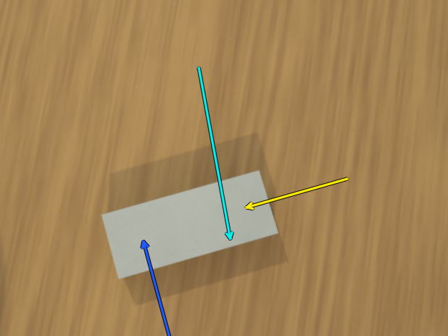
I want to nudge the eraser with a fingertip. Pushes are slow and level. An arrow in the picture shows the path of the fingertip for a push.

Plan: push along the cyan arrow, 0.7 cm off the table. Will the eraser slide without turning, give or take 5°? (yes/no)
no
